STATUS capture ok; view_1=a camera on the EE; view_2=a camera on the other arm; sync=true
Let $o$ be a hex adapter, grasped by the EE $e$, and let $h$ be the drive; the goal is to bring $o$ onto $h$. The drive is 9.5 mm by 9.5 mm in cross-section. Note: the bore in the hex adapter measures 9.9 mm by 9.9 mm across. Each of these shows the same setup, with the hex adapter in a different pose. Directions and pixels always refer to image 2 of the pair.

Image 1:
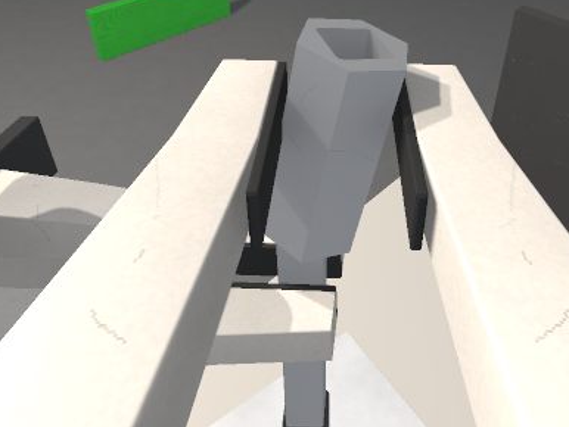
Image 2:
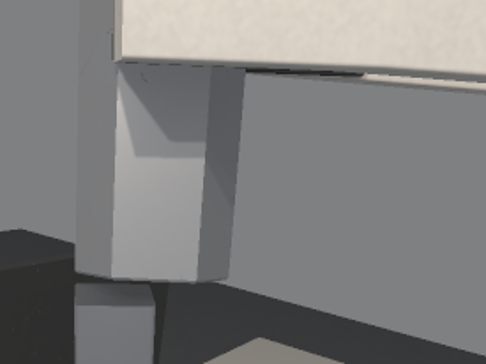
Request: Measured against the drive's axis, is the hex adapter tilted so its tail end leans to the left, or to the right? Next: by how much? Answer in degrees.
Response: 0.8° right
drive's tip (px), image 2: (113, 294)
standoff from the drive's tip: 2 mm

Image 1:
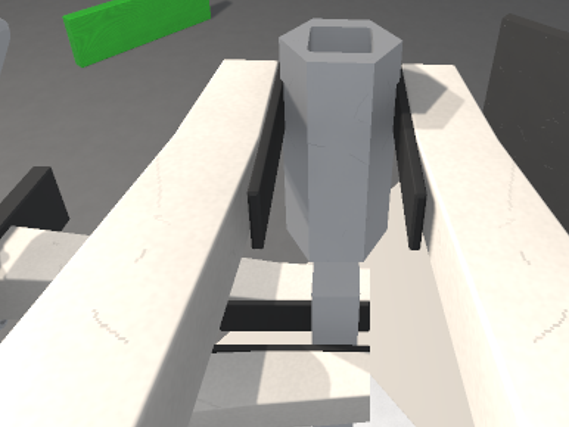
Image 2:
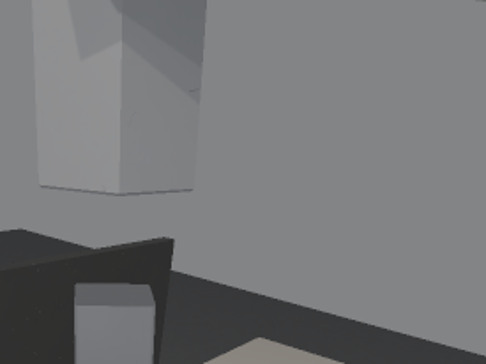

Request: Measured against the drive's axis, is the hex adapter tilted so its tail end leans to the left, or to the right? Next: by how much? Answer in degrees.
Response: 0.0°
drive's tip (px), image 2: (113, 294)
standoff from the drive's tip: 13 mm
